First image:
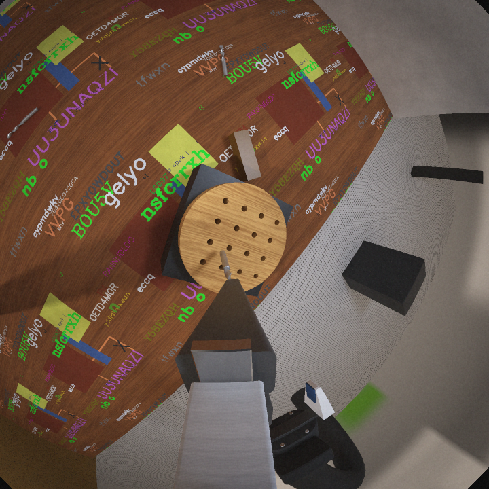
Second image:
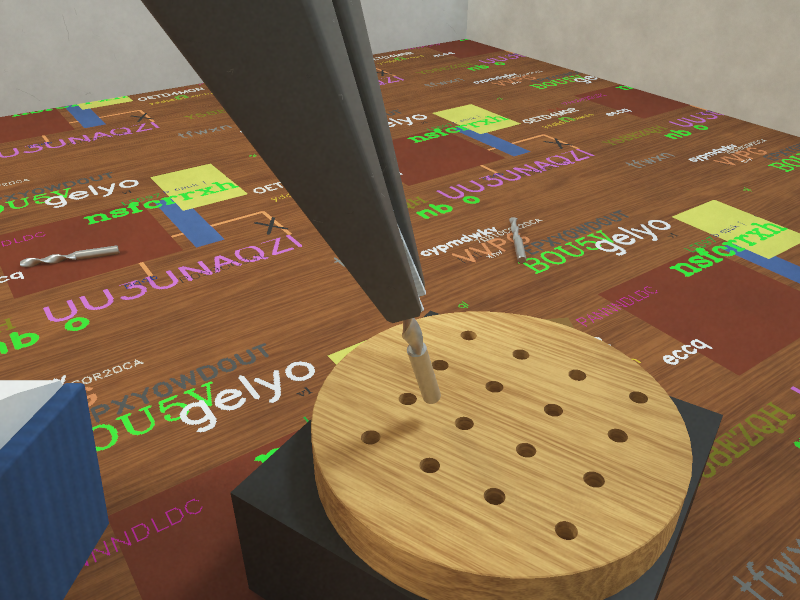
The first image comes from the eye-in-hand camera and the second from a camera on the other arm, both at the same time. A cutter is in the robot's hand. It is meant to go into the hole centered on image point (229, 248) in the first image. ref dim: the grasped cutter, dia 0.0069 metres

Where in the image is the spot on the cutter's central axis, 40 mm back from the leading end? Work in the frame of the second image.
(410, 331)
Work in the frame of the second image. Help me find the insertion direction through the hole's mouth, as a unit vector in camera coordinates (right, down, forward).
[0.00, 0.84, 0.55]
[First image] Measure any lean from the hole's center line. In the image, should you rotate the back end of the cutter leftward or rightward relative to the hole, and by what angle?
Rightward, 9°
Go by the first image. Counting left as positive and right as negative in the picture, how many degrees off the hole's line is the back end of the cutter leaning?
9°
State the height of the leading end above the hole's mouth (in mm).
12 mm
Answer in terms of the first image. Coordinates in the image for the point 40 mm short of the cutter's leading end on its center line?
(228, 274)
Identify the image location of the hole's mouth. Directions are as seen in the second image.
(464, 423)
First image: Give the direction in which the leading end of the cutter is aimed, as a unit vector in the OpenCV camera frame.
[-0.21, -0.51, 0.83]
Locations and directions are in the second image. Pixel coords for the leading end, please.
(432, 397)
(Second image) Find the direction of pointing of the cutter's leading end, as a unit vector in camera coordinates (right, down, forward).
[0.21, 0.65, 0.73]
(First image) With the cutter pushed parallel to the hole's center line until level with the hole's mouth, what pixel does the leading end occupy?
(219, 249)
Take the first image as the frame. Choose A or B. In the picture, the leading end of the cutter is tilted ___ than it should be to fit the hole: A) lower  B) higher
B
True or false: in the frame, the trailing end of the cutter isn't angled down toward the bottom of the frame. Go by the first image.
False
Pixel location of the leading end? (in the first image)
(222, 252)
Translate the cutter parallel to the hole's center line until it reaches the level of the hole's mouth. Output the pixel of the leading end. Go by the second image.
(431, 420)
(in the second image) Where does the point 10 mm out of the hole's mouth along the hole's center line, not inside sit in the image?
(465, 403)
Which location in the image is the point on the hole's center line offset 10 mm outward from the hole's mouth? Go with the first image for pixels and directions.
(232, 250)
